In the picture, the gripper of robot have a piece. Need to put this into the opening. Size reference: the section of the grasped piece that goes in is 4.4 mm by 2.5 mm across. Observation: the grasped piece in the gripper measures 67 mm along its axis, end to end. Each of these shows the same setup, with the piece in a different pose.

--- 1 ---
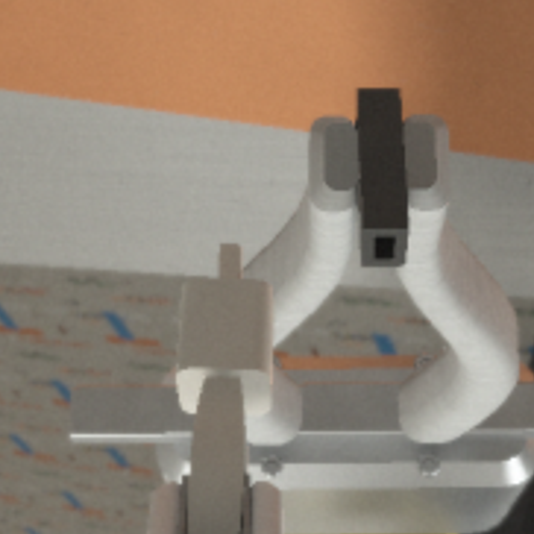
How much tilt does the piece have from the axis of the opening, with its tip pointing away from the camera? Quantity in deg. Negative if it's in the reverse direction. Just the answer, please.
-3

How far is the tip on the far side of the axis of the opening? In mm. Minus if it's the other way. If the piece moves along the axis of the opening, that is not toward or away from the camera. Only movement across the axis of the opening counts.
-14.2

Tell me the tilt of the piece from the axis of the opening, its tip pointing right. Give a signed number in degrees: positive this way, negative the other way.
2

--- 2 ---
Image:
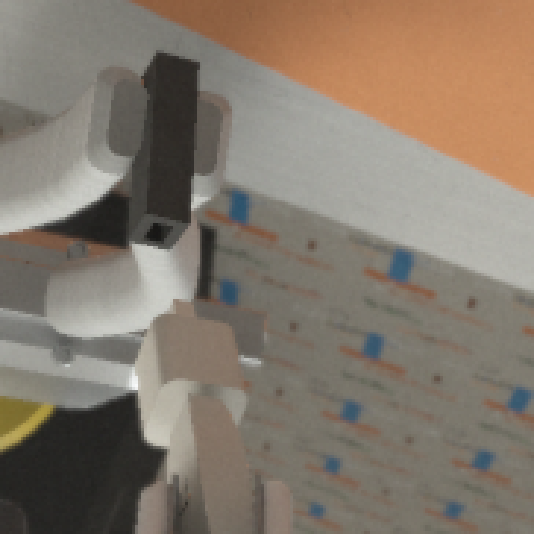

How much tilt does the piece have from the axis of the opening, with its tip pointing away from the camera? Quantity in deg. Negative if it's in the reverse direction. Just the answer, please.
25

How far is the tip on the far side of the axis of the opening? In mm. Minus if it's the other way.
-3.4

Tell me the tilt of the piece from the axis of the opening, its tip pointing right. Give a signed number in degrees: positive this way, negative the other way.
-8

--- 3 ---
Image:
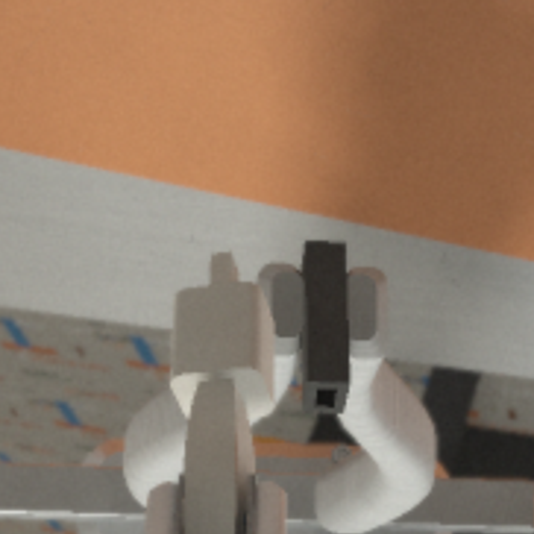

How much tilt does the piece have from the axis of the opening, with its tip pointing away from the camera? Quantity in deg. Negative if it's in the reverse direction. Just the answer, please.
0

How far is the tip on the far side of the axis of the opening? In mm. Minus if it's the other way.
-30.4

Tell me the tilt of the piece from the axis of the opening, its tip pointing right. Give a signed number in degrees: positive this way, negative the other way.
0

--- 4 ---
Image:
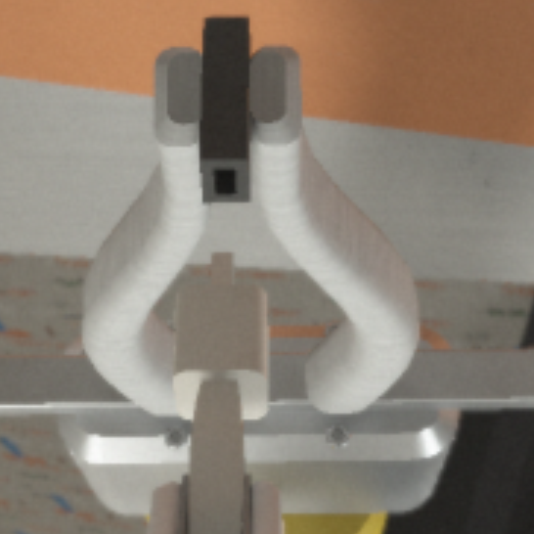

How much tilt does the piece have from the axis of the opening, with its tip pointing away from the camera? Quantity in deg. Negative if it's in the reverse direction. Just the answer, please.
0

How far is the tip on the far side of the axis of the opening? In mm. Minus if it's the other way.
0.0

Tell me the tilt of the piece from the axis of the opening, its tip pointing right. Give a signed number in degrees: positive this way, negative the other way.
0

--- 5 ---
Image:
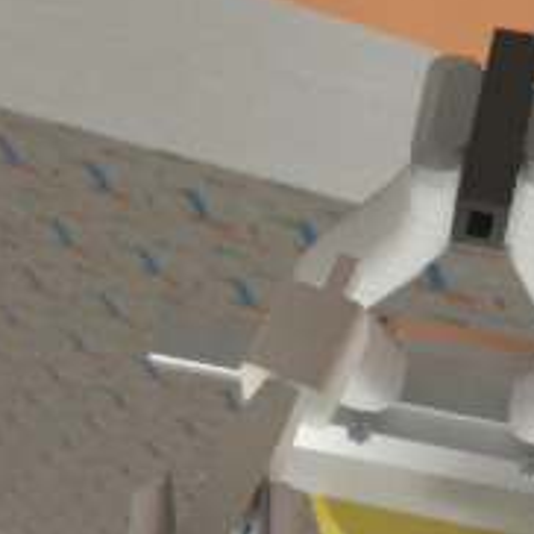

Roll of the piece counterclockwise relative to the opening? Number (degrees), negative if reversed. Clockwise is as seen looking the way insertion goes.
0

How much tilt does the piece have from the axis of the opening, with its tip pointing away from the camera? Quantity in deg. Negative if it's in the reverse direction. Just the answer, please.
-3

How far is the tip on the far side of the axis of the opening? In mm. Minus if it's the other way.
11.2

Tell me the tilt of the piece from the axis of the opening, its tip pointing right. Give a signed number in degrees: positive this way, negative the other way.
11

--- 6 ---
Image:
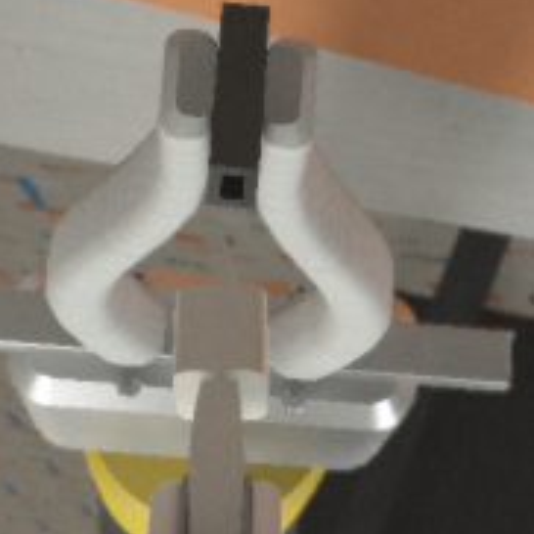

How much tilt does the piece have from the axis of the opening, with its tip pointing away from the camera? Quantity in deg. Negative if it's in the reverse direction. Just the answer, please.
5

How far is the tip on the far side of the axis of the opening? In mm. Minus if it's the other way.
5.1

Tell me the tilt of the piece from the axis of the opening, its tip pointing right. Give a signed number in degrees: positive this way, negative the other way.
-3

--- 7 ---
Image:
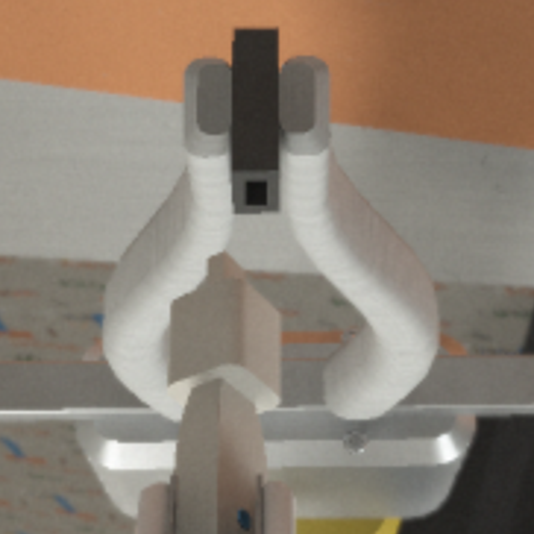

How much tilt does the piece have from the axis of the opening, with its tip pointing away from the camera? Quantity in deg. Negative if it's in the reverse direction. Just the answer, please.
0

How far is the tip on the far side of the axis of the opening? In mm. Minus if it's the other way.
-1.1

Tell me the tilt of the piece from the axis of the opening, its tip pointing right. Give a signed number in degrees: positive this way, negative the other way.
0

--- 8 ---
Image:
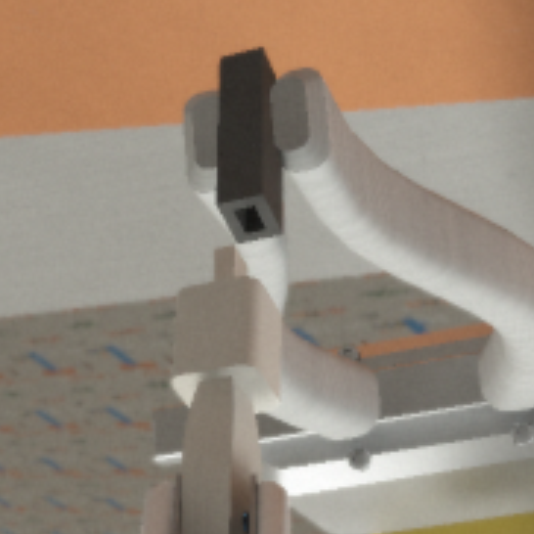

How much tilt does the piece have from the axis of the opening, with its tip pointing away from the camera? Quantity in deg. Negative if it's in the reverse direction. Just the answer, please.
-2

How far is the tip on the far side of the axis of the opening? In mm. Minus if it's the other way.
-1.8

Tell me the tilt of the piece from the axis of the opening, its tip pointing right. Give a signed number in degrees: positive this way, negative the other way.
1
